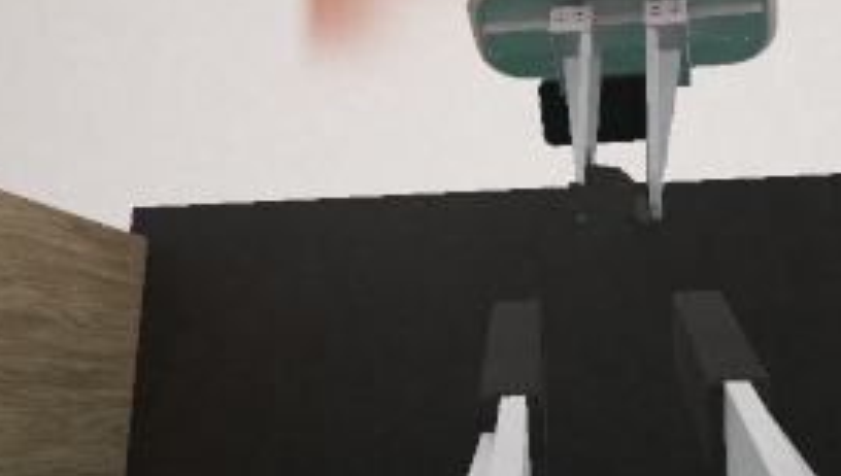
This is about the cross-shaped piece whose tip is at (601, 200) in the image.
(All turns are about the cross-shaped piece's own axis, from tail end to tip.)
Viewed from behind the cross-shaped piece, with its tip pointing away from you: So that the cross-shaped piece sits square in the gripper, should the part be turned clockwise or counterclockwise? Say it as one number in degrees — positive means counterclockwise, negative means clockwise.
-11
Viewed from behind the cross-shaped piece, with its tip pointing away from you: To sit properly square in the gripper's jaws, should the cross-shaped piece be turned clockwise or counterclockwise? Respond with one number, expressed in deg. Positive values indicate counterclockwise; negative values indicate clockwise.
-11
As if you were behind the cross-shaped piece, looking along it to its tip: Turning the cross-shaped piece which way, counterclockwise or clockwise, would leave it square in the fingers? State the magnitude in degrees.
clockwise, 11°
